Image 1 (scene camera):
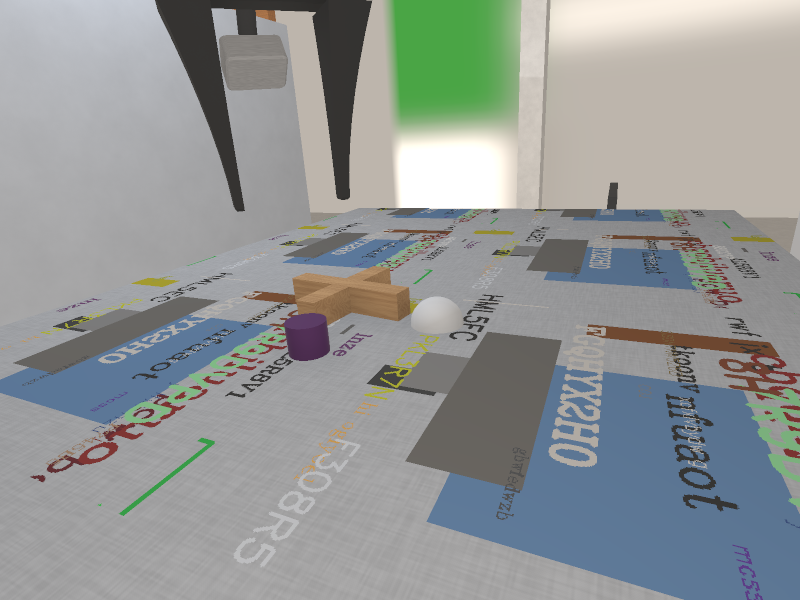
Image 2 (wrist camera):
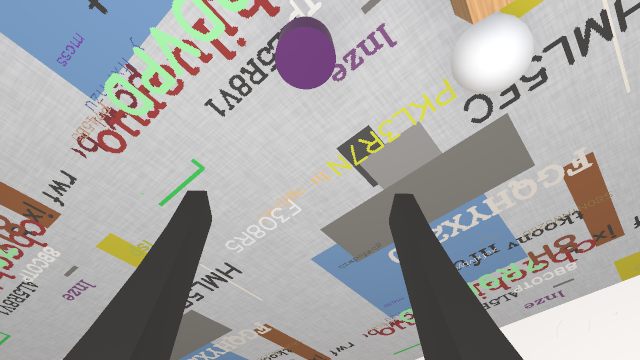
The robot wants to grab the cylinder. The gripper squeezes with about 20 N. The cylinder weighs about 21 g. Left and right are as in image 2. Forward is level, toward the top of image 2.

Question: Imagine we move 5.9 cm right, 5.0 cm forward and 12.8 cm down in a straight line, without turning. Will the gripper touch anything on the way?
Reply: Yes
